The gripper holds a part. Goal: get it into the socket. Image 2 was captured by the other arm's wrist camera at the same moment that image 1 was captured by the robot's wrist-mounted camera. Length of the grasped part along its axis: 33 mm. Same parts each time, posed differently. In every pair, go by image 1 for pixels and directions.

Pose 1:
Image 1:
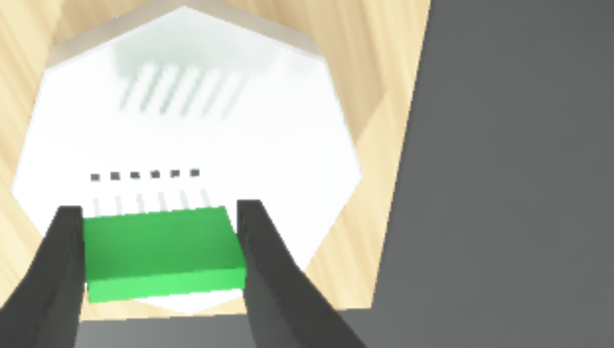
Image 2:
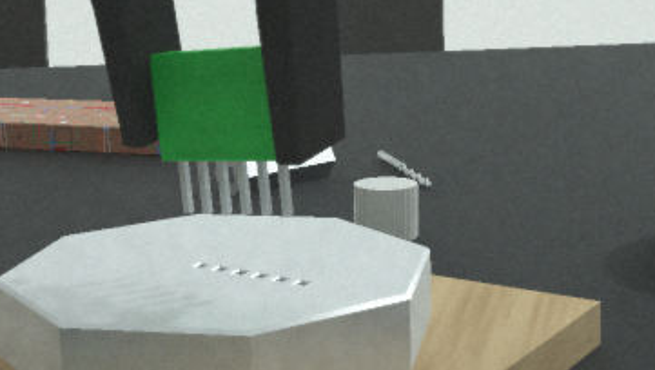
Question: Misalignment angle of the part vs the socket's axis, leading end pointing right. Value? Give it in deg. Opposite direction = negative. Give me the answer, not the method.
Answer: -6
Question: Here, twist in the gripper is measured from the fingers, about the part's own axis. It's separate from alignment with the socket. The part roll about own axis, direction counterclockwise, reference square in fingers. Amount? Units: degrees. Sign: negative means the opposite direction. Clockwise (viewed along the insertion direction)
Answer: 0
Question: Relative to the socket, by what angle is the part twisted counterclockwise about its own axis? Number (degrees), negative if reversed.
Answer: -1
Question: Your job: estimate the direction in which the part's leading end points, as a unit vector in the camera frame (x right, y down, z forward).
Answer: [-0.13, -0.56, 0.82]

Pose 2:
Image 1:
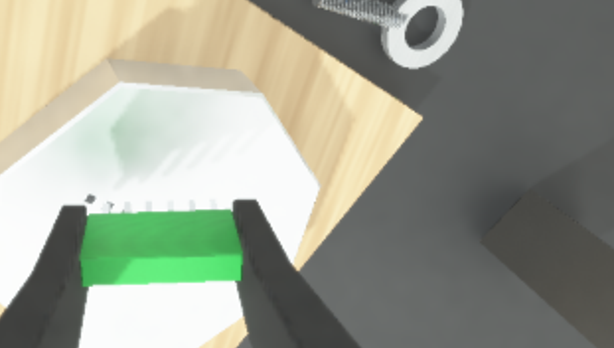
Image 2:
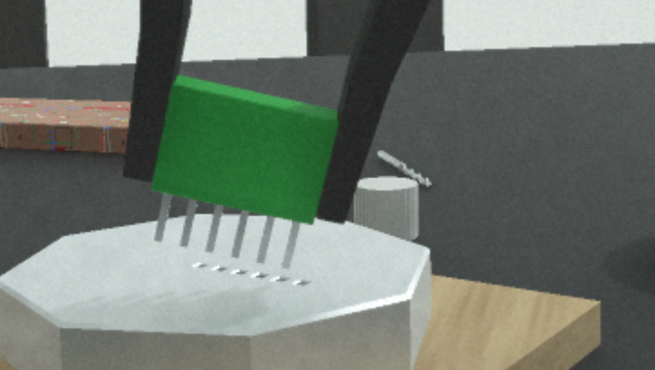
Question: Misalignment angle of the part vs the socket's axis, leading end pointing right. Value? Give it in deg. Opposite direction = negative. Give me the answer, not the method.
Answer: 10
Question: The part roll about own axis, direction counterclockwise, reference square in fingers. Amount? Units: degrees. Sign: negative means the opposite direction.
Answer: 0
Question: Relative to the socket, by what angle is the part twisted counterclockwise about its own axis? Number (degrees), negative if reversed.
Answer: 34
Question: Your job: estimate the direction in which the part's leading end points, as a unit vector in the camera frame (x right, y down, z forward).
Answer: [-0.02, -0.42, 0.91]

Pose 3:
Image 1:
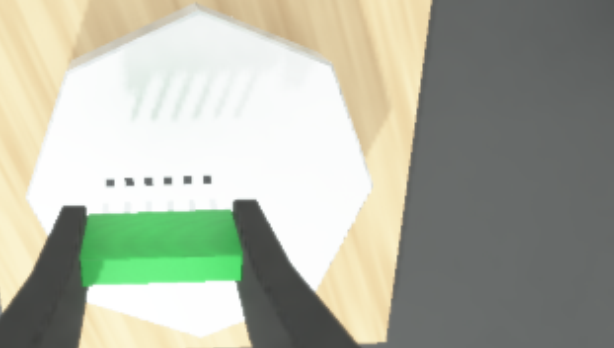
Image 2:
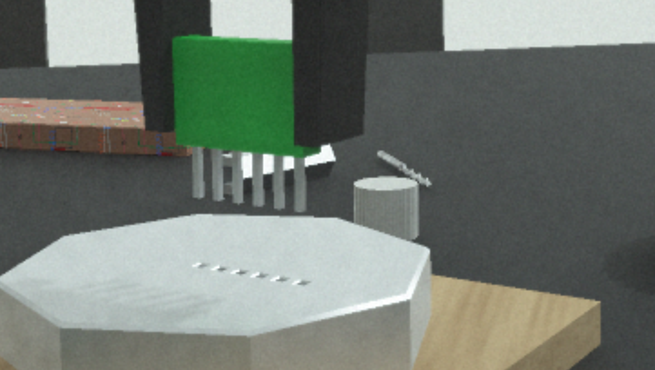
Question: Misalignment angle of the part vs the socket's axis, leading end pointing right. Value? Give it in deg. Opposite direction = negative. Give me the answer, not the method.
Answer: 0
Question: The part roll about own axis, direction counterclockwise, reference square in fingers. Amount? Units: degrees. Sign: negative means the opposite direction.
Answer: 0
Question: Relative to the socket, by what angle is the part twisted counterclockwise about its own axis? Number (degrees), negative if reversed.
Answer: 0
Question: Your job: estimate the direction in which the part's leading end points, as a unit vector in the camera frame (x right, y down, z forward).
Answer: [-0.02, -0.42, 0.91]

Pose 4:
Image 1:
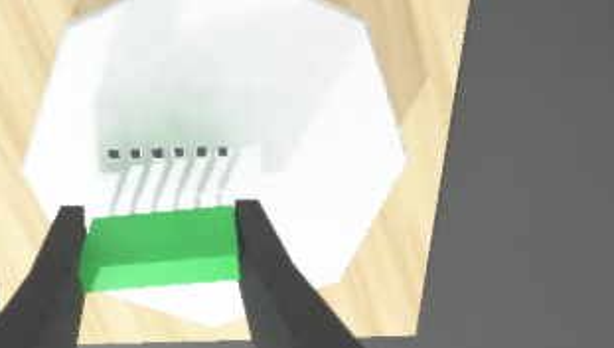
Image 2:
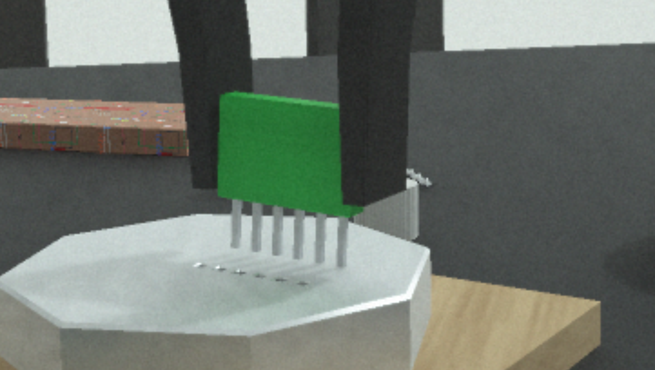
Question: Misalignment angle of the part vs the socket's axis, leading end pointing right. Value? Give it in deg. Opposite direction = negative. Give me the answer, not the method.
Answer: 3
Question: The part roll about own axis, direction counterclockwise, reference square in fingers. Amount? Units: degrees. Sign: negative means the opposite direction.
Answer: 6
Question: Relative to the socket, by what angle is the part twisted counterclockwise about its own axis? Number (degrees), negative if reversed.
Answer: 6
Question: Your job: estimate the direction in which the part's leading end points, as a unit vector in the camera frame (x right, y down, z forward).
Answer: [0.04, -0.45, 0.89]
